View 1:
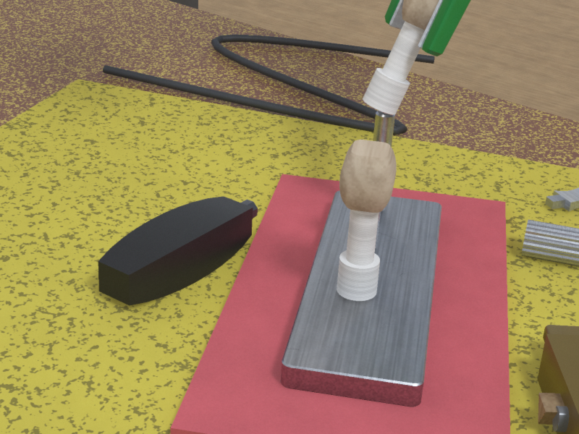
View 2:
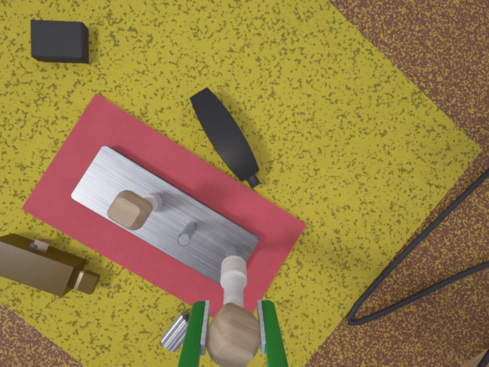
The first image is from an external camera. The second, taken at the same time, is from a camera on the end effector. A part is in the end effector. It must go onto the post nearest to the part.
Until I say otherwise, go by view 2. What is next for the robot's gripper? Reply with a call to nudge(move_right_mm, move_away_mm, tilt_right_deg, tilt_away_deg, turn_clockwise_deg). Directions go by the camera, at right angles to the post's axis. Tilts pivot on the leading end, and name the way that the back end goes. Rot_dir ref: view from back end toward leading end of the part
nudge(-0.5, 3.0, 5, -20, 0)
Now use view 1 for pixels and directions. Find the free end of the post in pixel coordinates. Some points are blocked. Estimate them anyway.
(385, 112)
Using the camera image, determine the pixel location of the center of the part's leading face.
(378, 106)
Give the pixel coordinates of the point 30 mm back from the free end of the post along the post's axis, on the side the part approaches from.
(393, 36)
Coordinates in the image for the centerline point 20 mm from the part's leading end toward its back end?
(401, 59)
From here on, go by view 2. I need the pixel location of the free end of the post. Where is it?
(233, 269)
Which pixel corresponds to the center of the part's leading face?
(233, 265)
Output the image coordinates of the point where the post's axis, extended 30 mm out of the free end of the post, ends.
(236, 291)
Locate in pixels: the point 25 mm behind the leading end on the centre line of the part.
(233, 299)
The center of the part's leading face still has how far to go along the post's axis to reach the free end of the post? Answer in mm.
2.5 mm
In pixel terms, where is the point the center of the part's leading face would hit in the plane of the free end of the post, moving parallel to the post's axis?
(233, 264)
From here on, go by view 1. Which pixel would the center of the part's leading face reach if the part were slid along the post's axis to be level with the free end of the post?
(378, 112)
